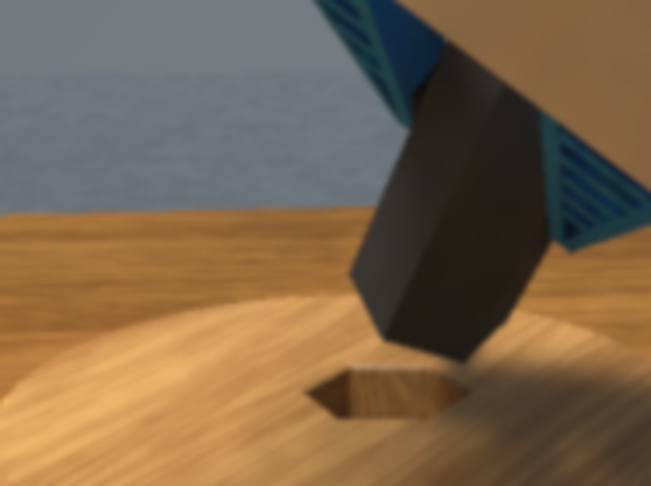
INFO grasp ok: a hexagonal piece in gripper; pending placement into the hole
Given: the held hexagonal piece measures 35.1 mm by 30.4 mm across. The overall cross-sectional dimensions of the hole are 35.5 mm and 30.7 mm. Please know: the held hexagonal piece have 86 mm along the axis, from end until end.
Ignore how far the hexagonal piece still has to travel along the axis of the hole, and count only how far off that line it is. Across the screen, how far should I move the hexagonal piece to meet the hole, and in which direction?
8.6 mm to the left
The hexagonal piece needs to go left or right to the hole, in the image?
Left
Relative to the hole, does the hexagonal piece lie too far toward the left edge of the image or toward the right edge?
It lies too far toward the right edge.
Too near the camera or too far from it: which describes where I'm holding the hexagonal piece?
Too near the camera.
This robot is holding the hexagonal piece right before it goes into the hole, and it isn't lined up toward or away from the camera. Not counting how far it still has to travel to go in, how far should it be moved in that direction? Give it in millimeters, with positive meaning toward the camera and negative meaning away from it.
-4.5 mm
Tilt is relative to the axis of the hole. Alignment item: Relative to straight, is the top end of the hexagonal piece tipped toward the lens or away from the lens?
The top end is tipped 30° toward the lens.
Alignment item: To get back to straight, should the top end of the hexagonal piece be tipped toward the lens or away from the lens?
The top end should be tipped 30° away from the lens.
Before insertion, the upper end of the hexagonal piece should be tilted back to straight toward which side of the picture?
Left
